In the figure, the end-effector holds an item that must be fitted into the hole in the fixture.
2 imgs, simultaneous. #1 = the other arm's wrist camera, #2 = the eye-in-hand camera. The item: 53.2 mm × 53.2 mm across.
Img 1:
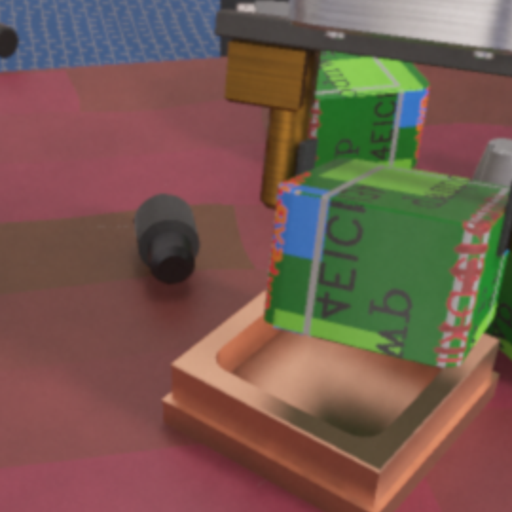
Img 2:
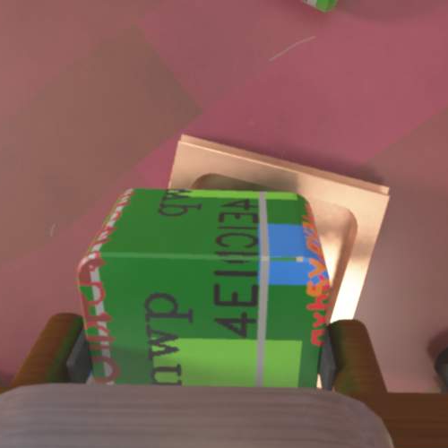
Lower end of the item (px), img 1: [382, 318]
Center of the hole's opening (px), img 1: [338, 351]
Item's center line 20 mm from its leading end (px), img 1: [394, 247]
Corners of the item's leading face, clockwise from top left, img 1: [258, 324], [324, 276], [493, 313], [454, 372]
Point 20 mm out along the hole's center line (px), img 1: [345, 295]
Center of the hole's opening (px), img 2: [258, 271]
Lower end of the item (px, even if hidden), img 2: [215, 274]
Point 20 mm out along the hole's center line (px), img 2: [255, 288]
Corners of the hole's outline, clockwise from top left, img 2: [194, 167], [363, 211], [317, 368], [158, 328]
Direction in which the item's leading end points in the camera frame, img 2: [-0.02, -0.47, 0.88]
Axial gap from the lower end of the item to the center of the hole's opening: 18.2 mm
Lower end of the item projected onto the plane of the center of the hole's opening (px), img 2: [222, 260]
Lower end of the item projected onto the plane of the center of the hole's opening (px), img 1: [373, 369]
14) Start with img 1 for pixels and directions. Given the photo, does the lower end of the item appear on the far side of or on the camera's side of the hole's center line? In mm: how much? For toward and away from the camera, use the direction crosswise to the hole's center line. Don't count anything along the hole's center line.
6.2 mm to the camera's side
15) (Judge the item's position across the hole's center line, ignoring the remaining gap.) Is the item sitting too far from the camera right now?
No
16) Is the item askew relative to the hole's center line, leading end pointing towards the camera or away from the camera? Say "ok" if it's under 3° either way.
Towards
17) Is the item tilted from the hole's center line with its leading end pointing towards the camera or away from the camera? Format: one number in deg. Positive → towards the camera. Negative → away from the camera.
18
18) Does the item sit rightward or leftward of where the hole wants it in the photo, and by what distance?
Rightward, 10.7 mm
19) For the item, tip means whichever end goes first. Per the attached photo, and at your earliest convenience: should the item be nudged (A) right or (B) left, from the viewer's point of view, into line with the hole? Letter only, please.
B
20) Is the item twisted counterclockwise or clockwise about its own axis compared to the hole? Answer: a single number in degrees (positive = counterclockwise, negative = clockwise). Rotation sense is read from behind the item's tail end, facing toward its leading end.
12
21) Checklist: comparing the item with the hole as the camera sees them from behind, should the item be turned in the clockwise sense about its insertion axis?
Yes
